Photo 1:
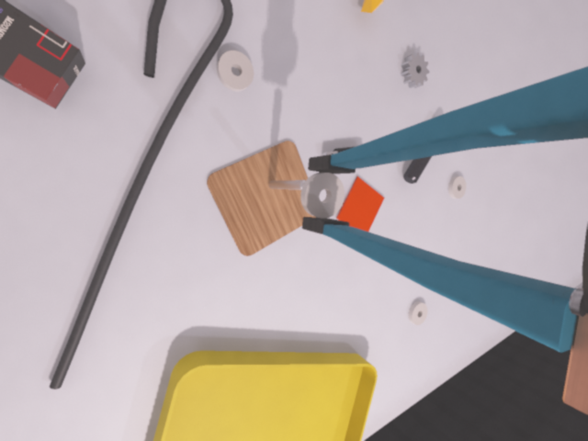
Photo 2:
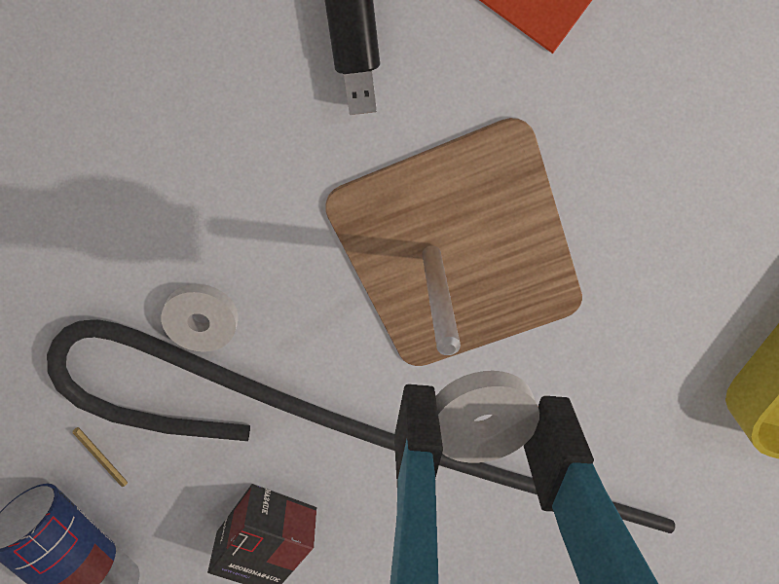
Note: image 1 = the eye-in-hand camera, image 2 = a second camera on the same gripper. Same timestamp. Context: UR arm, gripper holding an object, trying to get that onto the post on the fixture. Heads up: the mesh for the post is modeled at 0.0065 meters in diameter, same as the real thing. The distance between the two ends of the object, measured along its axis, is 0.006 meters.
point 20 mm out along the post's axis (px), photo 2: x=458, y=400
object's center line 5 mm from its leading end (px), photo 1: x=324, y=195
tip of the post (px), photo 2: x=449, y=349
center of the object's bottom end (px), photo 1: x=320, y=194
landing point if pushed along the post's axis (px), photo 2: x=468, y=355

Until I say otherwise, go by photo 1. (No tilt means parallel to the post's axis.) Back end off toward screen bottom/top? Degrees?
Toward screen bottom, 5°

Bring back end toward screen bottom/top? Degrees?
Toward screen top, 5°
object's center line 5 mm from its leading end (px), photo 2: x=485, y=424
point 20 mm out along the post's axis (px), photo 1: x=322, y=185
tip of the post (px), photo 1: x=305, y=185

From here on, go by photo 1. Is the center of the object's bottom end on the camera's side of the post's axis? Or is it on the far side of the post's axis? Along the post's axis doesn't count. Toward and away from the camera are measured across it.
camera's side

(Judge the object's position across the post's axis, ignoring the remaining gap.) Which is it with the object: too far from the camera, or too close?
Too close to the camera, 1.8 mm.

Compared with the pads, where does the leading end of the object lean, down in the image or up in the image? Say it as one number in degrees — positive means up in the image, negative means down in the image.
5
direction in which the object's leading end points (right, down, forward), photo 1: [-0.43, -0.20, 0.88]
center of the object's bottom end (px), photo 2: x=480, y=409
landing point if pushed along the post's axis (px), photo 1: x=302, y=193

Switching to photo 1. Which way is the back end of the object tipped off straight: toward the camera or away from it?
The back end is tipped toward the camera.

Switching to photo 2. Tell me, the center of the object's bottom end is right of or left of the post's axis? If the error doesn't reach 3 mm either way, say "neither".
right

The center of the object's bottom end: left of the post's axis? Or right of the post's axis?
right

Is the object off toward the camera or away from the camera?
away from the camera

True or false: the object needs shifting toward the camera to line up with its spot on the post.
True
